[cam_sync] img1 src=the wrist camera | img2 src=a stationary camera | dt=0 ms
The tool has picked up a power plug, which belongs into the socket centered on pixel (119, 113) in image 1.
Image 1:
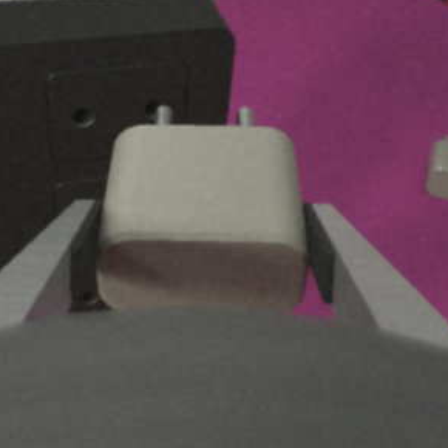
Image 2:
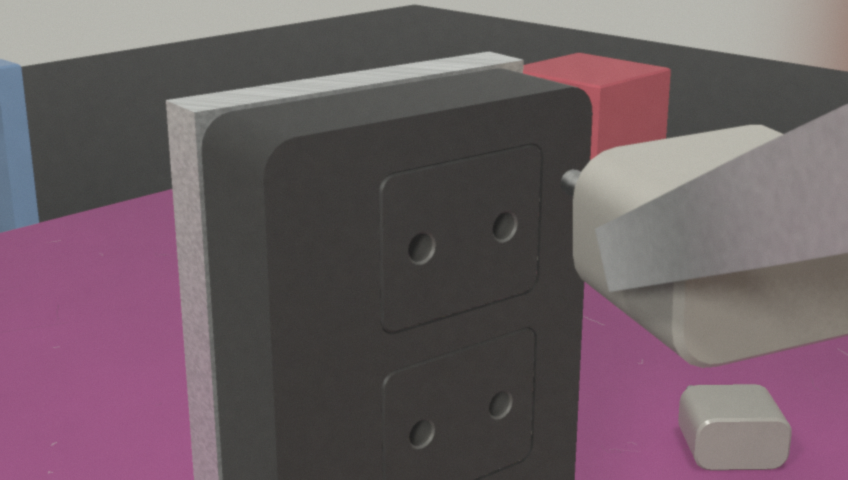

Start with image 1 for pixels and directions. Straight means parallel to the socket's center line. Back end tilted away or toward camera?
toward
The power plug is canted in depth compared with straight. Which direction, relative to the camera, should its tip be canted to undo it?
Toward the camera
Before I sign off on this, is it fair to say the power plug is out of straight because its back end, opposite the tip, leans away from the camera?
No
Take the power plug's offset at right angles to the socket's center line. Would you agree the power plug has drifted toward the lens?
Yes
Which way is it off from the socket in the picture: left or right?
Right
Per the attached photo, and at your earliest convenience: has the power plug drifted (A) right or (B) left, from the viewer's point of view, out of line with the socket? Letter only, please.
A
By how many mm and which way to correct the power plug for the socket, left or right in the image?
20 mm left
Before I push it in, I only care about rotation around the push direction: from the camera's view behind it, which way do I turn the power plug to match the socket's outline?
Clockwise
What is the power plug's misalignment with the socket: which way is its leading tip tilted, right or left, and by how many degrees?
Right, 16 degrees
